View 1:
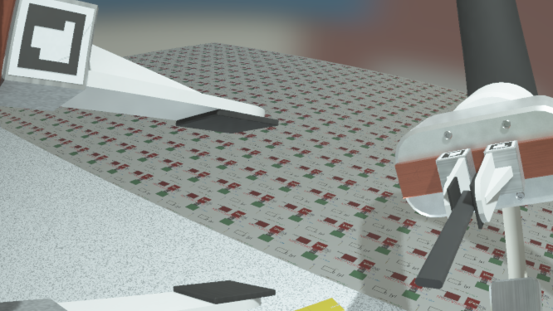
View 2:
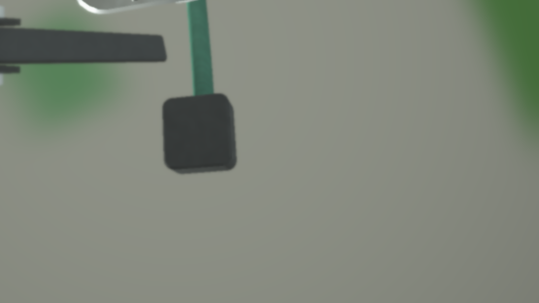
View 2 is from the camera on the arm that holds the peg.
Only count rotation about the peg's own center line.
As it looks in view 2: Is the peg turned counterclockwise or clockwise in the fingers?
counterclockwise
